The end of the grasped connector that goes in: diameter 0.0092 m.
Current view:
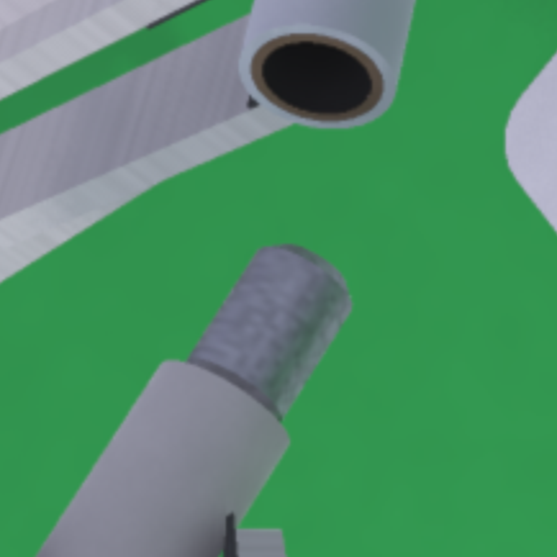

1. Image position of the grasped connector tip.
(312, 267)
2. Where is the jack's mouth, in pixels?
(316, 78)
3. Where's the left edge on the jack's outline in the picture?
(261, 66)
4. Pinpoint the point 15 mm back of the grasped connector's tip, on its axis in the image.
(218, 415)
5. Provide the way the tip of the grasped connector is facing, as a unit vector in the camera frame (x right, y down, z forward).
[0.52, -0.82, 0.24]
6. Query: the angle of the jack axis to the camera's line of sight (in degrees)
52°
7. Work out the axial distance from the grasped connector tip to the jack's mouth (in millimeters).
19.3 mm
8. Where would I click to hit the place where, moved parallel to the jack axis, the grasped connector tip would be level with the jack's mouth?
(353, 85)
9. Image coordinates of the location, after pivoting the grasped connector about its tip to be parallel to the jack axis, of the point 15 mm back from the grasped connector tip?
(277, 423)
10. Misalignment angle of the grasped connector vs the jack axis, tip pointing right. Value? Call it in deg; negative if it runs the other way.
+19
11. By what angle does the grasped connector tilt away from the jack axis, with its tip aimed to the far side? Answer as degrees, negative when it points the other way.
-12
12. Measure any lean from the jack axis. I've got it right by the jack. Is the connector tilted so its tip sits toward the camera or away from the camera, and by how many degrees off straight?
Tip toward the camera, 12°
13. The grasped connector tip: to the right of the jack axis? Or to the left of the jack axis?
right
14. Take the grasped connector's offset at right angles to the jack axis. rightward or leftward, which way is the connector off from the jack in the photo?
rightward
